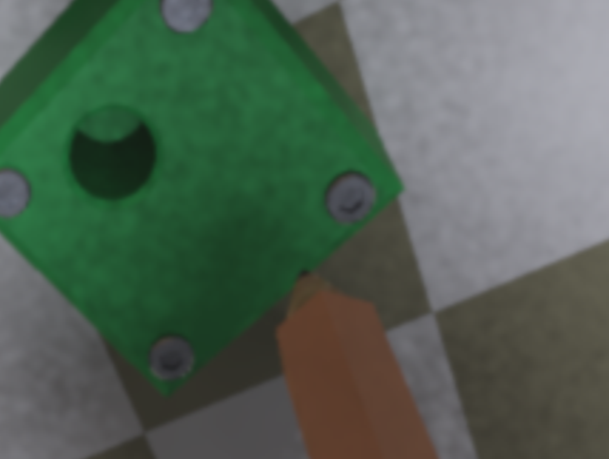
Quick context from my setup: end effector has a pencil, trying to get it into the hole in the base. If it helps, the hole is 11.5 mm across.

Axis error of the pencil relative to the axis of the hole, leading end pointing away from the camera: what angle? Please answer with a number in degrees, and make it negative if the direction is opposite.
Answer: -1

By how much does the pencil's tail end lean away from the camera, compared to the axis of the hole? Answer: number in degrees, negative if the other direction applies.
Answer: 1

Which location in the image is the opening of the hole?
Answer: [112, 158]

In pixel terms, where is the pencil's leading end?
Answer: [303, 274]

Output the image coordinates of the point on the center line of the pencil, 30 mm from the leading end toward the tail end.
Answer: [352, 410]

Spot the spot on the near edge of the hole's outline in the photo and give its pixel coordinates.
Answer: [103, 113]

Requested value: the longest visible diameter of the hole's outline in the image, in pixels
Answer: 92 px

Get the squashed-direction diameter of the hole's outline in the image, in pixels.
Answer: 87 px

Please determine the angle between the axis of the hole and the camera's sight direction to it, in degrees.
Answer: 18°

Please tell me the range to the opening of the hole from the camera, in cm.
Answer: 20.8 cm

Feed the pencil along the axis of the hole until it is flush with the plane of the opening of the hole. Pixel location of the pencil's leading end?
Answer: [263, 140]
